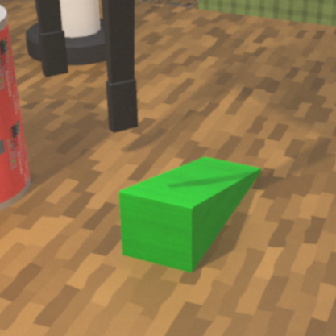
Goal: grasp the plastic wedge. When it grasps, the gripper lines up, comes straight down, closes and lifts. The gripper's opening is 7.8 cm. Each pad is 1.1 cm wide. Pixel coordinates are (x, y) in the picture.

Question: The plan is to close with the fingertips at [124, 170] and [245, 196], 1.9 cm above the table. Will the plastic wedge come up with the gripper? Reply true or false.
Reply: true
